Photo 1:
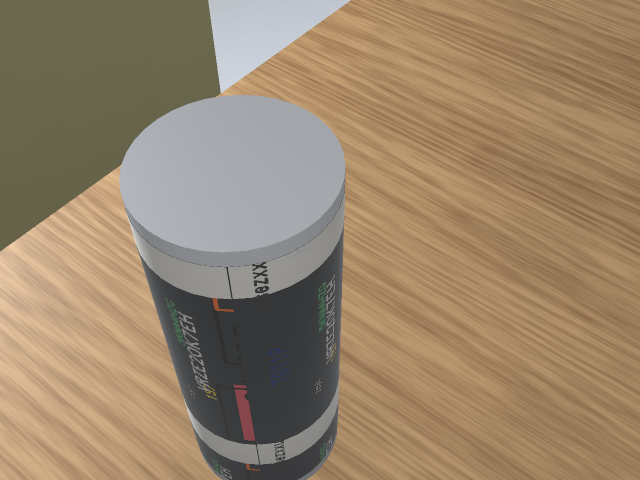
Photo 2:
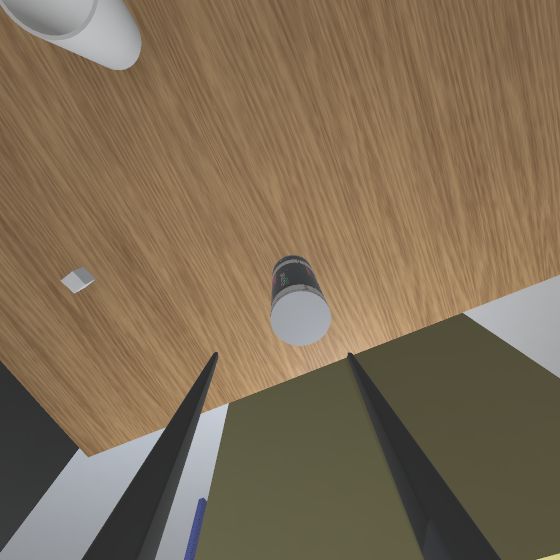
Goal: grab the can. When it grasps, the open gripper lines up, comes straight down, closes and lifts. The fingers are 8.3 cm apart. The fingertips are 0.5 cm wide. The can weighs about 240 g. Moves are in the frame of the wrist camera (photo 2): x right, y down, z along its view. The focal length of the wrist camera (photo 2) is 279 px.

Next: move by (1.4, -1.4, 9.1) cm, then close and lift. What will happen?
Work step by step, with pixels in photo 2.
Open fingertips: (253, 315) and (339, 315)
Their height above the table: 10.9 cm
Way in: clear.
The fingers overlap it by 2.5 cm from their tips.
Width at the pads: 5.1 cm
Once gripped, the pads press on it about 10° from head-on.
Weight: about 240 g
Center of mass: (295, 292), 0.8 cm horizontally from the middle of where it's gripped
The pads can hold that.
Answer: It's held firmly, and lifts cleanly.

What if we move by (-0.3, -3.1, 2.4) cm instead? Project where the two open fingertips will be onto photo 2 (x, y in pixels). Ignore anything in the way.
(220, 303) and (334, 303)

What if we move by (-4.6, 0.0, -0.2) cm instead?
(144, 355) and (275, 355)

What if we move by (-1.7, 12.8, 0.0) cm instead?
(191, 554) and (320, 553)
